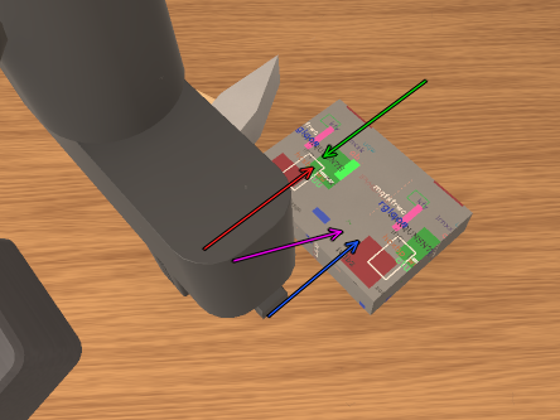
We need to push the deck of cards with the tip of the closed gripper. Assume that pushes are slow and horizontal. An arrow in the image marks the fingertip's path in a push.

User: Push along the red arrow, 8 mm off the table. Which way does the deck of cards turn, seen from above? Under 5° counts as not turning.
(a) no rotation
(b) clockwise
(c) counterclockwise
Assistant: b
